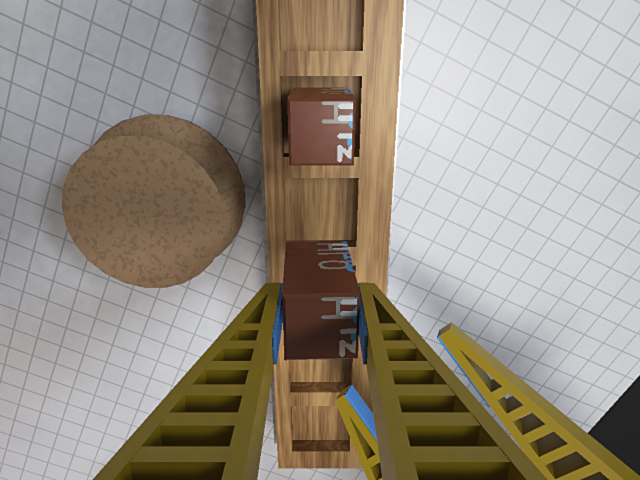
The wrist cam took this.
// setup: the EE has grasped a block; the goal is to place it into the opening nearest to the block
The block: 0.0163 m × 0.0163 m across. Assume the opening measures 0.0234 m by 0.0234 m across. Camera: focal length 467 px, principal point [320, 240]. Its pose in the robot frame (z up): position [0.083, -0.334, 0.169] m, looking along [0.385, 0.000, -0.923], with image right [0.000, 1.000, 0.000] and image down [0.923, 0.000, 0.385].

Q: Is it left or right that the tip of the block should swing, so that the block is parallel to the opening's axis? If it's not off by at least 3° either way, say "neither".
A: neither
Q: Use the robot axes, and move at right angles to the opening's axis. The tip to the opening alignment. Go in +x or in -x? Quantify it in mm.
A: -x, 7.2 mm
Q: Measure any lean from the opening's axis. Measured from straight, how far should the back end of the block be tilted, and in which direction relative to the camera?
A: 2°, away from the camera
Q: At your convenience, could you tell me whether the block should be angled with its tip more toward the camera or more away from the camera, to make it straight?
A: Toward
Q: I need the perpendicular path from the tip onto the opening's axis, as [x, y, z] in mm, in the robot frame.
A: [-7.2, 1.4, 0.0]
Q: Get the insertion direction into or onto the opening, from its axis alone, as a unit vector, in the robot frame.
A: [0.00, 0.00, -1.00]
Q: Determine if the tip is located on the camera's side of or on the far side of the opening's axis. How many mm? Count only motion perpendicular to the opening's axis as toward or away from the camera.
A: Far side, 7.2 mm
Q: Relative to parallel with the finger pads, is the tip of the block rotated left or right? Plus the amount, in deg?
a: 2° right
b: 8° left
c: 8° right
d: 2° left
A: d
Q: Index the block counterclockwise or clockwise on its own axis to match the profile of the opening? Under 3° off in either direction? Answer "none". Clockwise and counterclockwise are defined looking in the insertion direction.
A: none
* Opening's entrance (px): [321, 213]
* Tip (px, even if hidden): [316, 267]
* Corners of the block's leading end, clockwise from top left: [288, 243], [343, 242], [342, 291], [289, 292]
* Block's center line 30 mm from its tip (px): [320, 324]
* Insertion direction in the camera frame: [0.00, -0.39, 0.92]
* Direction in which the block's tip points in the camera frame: [-0.04, -0.35, 0.94]
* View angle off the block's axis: 24°
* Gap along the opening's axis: 24.7 mm
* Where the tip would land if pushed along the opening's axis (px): [316, 234]
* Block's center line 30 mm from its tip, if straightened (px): [315, 328]
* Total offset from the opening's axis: 7.3 mm
